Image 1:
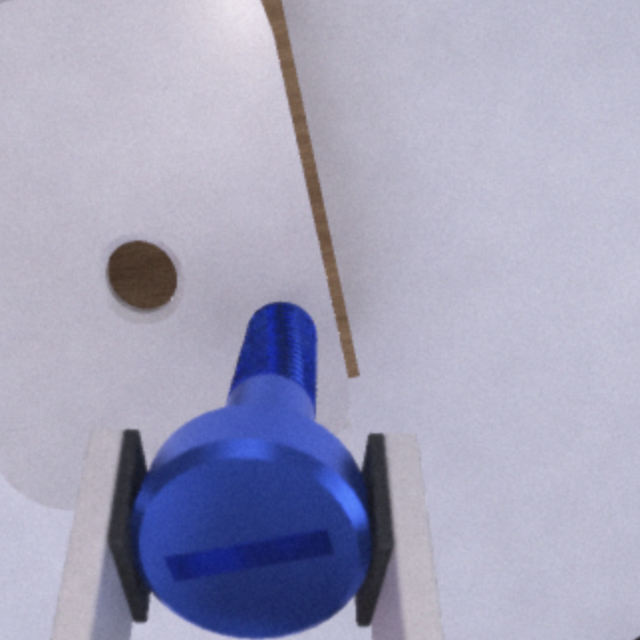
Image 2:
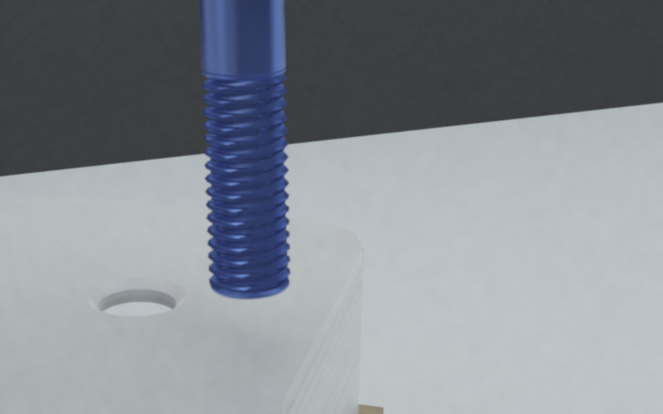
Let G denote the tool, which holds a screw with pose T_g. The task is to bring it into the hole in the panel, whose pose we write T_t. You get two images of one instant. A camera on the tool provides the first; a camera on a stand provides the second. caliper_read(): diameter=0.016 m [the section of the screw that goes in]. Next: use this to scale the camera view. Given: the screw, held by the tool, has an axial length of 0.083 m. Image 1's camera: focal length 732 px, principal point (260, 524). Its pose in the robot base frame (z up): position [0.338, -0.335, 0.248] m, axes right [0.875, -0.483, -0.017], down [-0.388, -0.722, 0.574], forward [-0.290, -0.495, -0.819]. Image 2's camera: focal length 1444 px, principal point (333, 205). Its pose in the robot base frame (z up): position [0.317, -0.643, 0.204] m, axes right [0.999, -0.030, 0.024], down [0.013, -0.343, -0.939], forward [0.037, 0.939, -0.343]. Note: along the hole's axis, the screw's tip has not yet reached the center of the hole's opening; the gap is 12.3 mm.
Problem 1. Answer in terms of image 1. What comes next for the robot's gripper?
Tilt the screw's tail end 4° right, pivoting on its tip. Move the screw 33.2 mm left. Then guide it straight in.
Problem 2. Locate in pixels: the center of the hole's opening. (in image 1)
(140, 280)
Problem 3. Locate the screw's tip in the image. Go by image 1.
(281, 336)
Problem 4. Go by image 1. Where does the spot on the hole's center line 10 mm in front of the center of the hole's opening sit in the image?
(133, 294)
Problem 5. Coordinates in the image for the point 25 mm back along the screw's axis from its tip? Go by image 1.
(275, 379)
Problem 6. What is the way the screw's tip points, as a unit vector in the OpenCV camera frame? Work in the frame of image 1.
[0.08, -0.54, 0.84]
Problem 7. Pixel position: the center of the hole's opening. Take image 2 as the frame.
(137, 296)
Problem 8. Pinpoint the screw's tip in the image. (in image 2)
(250, 286)
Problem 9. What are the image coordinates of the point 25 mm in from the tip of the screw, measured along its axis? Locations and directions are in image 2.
(246, 161)
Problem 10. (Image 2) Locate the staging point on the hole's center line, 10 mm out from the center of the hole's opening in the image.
(136, 251)
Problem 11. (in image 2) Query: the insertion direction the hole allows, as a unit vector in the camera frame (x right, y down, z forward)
[-0.02, 0.94, 0.34]
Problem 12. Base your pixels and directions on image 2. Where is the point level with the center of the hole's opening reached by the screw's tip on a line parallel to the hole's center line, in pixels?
(249, 344)
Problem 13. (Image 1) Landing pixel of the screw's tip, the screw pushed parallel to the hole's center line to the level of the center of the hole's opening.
(281, 317)
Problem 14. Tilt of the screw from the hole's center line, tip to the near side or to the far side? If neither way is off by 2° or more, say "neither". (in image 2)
Near side
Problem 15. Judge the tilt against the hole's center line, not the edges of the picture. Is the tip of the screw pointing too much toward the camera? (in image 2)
Yes
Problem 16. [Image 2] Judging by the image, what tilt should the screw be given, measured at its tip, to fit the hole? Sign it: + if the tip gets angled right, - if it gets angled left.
-2°
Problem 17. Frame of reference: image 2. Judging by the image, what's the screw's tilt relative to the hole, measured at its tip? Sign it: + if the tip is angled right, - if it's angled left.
2°
